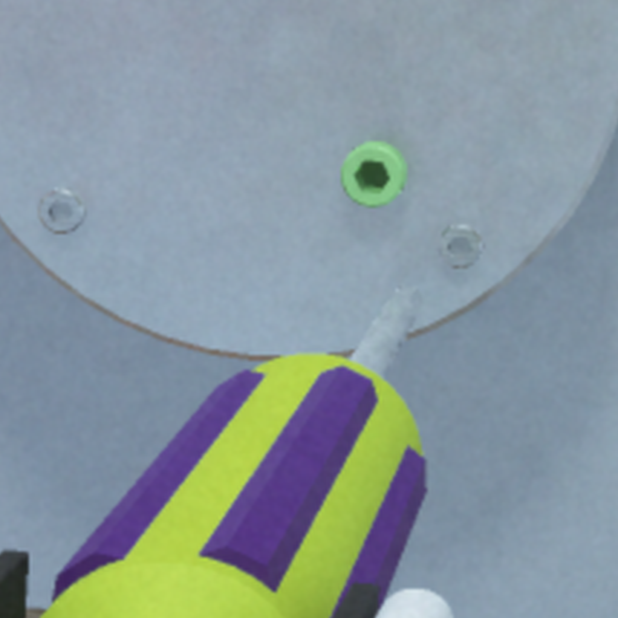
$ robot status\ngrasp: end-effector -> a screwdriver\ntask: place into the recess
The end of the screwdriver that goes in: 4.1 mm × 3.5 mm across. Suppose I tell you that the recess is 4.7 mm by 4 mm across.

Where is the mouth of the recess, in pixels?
x=371, y=176
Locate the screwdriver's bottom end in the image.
x=407, y=299
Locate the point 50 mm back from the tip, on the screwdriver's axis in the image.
x=353, y=390
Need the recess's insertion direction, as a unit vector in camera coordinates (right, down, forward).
[-0.06, -0.11, 0.99]
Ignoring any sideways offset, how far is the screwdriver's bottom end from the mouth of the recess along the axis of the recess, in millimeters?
Unclear when looking along the axis: roughly 0 to 13 mm. A side view would settle it.
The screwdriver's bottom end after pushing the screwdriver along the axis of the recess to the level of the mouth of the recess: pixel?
x=415, y=286
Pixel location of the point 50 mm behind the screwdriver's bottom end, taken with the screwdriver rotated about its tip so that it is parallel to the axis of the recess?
x=353, y=391
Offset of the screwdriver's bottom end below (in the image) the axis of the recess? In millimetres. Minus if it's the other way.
14.0
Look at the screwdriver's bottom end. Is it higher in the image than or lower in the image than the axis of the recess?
Lower
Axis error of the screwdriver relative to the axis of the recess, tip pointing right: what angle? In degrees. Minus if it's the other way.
0
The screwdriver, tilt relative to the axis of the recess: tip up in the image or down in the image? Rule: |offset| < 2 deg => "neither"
neither
